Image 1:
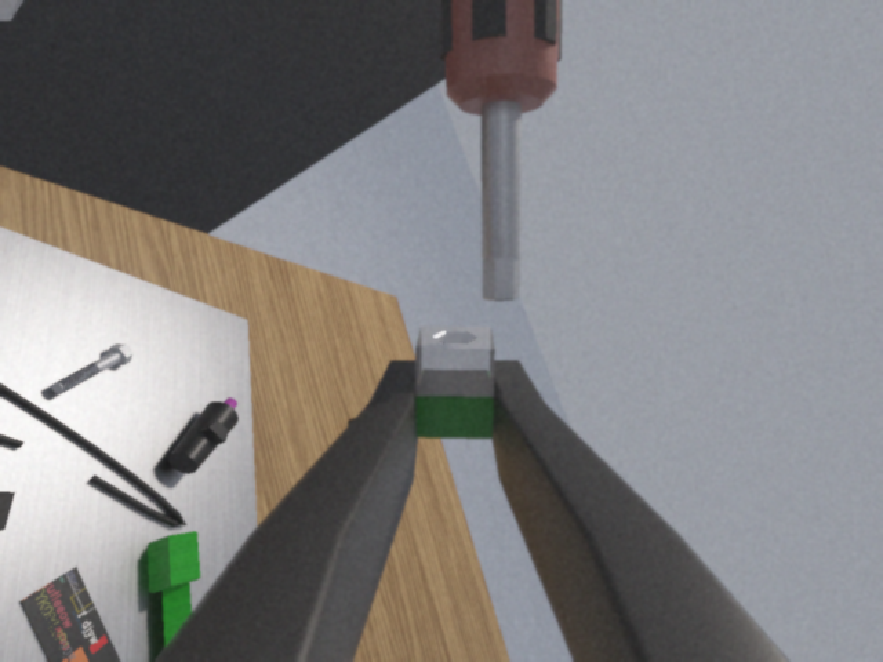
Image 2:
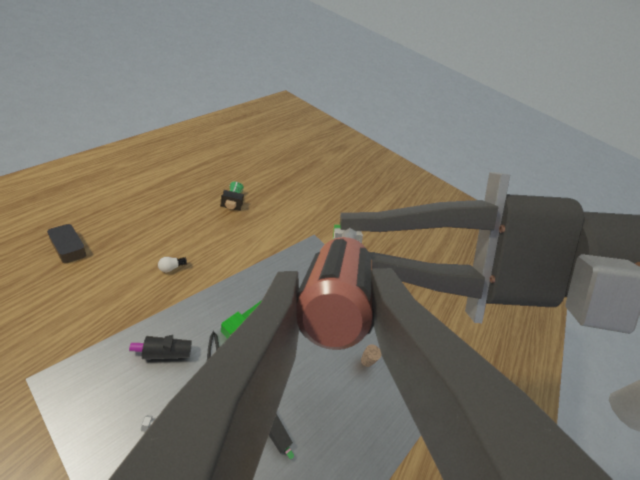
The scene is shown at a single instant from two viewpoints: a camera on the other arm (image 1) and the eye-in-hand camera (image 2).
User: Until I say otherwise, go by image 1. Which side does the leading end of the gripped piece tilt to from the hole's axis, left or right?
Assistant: right
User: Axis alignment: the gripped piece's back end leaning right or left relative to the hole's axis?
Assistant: left
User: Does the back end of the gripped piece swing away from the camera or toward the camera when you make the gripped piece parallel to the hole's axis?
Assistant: toward
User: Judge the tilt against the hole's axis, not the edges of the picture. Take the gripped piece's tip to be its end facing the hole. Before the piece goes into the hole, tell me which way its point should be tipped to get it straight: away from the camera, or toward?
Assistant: Away
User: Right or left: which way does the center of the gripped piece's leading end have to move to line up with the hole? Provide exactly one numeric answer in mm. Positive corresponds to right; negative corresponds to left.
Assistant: -11
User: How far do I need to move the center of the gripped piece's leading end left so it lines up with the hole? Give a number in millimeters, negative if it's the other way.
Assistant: 11
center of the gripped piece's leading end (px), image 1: (501, 299)
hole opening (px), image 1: (455, 336)
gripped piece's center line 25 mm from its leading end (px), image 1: (500, 193)
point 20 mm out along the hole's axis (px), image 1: (455, 257)
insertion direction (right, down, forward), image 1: [0.00, 0.96, 0.29]
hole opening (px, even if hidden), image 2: (347, 248)
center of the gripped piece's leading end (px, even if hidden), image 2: (349, 235)
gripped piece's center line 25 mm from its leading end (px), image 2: (347, 248)
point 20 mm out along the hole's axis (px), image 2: (349, 258)
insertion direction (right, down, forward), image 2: [0.00, -0.25, 0.97]
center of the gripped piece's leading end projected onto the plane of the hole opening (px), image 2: (348, 231)
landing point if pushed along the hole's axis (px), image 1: (499, 336)
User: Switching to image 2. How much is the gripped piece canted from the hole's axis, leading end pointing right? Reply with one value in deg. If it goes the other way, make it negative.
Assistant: 7.3
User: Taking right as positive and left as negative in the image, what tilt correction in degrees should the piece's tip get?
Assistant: -7.3°
